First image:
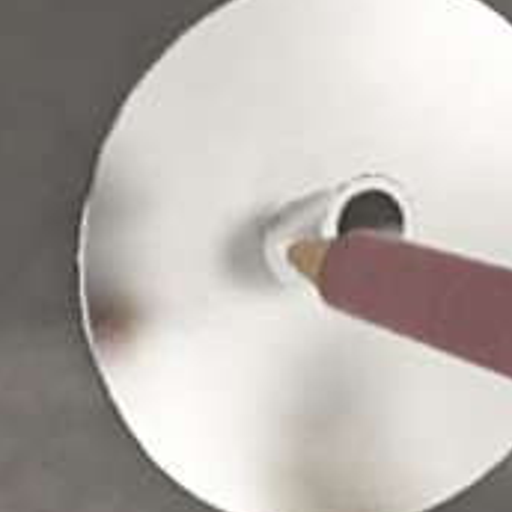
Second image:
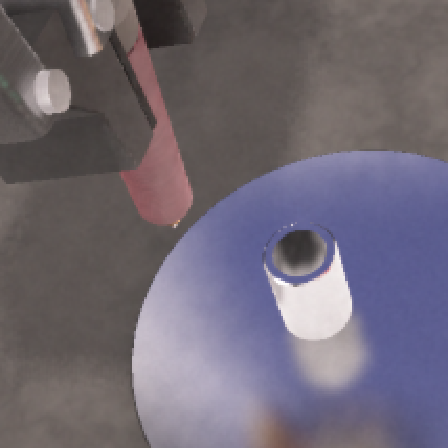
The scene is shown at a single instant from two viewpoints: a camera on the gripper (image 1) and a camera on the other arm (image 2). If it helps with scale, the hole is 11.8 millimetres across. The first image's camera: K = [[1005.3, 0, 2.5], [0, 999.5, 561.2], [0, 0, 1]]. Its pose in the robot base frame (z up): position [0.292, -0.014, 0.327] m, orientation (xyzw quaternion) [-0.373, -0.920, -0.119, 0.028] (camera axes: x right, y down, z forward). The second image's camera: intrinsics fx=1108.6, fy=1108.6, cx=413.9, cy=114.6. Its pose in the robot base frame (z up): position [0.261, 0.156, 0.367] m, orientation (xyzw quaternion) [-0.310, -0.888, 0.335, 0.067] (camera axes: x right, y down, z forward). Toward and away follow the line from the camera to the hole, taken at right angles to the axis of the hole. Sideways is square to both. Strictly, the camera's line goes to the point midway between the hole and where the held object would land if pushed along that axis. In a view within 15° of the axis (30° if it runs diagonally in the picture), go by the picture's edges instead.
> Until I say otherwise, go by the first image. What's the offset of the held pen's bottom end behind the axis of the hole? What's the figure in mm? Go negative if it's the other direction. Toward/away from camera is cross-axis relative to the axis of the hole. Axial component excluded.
-22.9

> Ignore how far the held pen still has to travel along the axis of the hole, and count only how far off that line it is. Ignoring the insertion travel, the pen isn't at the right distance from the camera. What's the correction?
Move it farther from the camera.

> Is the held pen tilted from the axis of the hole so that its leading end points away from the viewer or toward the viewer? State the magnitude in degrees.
toward, 8 degrees

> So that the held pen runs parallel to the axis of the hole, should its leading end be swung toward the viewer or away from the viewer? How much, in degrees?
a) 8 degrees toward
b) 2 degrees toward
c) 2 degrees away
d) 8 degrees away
d

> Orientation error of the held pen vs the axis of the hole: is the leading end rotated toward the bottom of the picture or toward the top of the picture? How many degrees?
up, 18 degrees

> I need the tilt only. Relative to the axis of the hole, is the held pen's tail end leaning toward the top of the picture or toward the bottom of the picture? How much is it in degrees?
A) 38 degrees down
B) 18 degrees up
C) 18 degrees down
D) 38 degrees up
C

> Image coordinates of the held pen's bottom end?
x=277, y=246

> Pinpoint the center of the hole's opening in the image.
x=370, y=226

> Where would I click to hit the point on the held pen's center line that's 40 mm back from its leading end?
x=483, y=314

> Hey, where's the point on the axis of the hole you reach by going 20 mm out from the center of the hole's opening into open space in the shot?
x=441, y=208

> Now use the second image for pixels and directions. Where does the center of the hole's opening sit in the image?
x=299, y=252

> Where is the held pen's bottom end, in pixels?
x=174, y=224

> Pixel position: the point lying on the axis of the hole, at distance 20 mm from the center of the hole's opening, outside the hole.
x=283, y=198

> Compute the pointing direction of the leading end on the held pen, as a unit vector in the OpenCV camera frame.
[-0.09, 0.38, 0.92]

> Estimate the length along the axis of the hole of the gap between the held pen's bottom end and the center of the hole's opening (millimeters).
16.5 mm

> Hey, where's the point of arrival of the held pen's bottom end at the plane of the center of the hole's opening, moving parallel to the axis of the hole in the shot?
x=193, y=267

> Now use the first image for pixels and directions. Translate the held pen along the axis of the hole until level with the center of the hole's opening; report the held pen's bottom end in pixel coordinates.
x=235, y=258

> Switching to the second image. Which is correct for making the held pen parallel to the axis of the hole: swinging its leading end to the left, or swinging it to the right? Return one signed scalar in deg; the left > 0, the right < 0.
-2

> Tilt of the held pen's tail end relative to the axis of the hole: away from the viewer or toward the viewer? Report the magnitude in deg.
toward, 20 degrees

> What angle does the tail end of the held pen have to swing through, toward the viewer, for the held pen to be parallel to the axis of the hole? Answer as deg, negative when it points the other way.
-20
